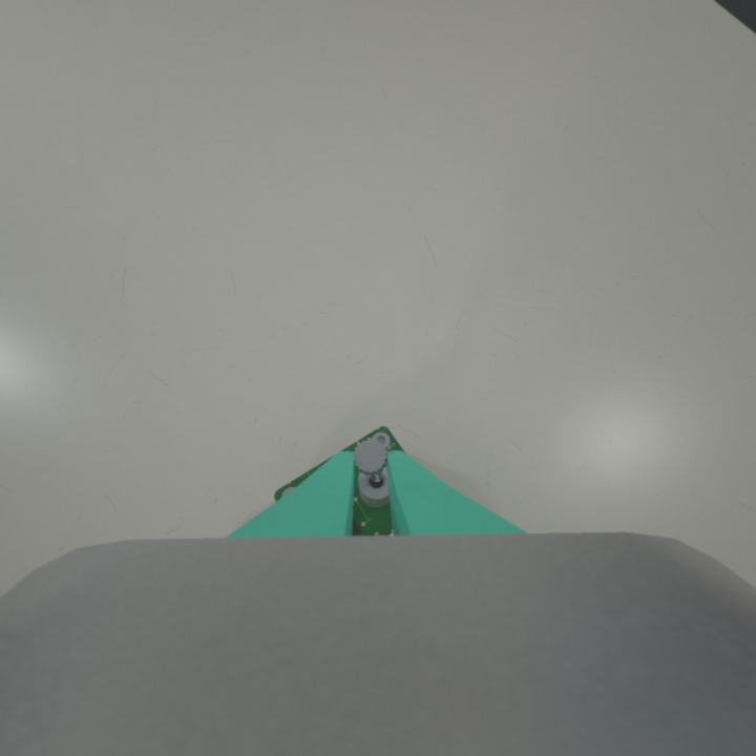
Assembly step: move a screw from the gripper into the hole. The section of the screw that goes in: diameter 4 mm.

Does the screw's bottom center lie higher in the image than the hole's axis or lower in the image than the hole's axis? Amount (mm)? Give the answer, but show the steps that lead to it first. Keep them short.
Bottom at (376, 476), hole at (376, 480)
Gap along the axis ≈ 1.3 mm
Pushed straight in, it lands at (376, 477)
Its miss has a component of 3.0 px toward the top of the picture
Scale that way ≈ 3.02 px/mm
Offset = 3.0 / 3.02 = 1.0 mm
So: Higher, 1.0 mm

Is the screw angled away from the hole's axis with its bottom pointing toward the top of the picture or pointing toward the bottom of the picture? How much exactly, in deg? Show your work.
Bottom at (376, 476)
20 mm back along its center line: (370, 458)
If it were straight, that would be at (376, 458)
The difference has a component of 0.3 px toward the top of the picture
At about 3.41 px/mm, that's 0.3 / 3.41 = 0.1 mm
Its rear end leans asin(0.1 / 20) = 0° that way
So: 0 deg

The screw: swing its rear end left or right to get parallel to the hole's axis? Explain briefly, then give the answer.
Bottom at (376, 476)
20 mm back along its center line: (370, 458)
If it were straight, that would be at (376, 458)
The difference has a component of 6.1 px left
At about 3.49 px/mm, that's 6.1 / 3.49 = 1.7 mm
Its rear end leans asin(1.7 / 20) = 5° that way, so its bottom points right
So: Right

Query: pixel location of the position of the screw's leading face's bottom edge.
(376, 482)

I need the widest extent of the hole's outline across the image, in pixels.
15 px

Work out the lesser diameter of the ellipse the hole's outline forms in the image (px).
15 px

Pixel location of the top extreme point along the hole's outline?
(376, 472)

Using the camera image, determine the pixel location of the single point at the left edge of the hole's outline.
(369, 480)

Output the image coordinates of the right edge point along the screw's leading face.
(382, 476)

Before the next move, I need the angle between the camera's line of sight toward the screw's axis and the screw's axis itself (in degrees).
15 deg

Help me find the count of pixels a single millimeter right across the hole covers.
3.0

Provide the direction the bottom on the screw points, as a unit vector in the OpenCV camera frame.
[0.08, 0.48, 0.87]
